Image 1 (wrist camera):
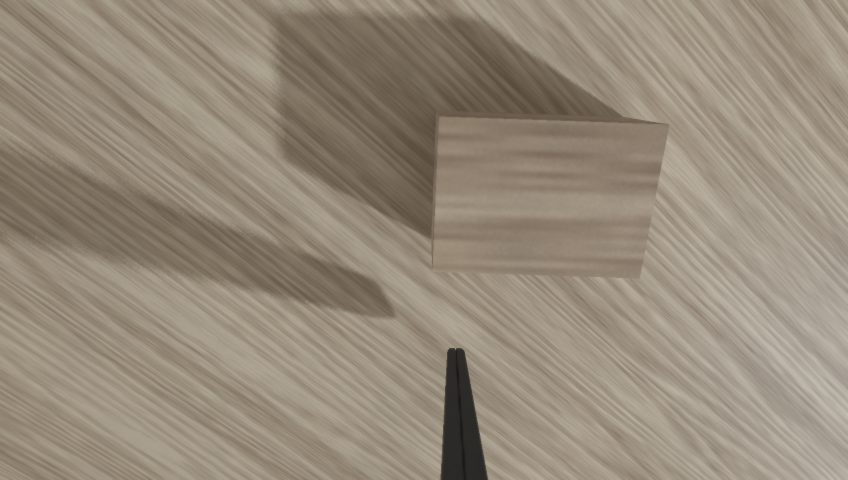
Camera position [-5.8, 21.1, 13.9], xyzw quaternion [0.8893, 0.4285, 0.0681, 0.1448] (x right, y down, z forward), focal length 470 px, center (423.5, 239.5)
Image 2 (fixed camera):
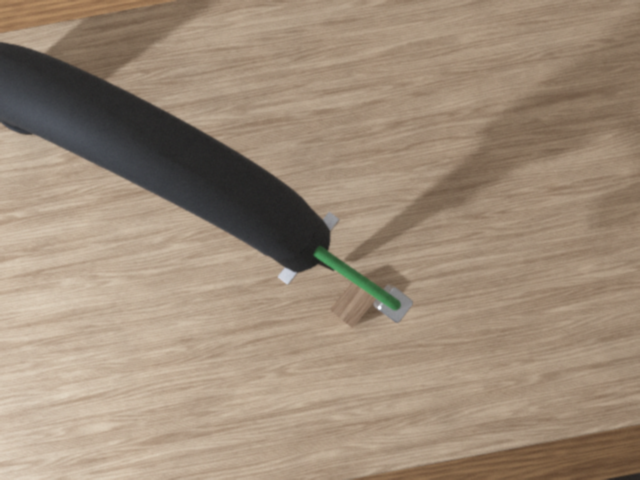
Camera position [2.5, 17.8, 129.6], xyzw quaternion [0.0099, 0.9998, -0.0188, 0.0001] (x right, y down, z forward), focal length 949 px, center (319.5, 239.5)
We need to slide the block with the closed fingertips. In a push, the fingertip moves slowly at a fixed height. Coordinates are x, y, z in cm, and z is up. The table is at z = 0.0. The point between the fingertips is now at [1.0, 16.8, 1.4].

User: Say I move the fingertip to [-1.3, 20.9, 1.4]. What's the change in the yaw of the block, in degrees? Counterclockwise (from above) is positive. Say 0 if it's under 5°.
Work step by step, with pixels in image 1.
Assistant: The push goes from [454, 357] to [521, 222].
In image 1, it goes mostly up.
The center of mass is at [533, 190].
The push's line passes through the center of mass.
Pushing up, through the center of mass, slides it with almost no turn.
Answer: 0
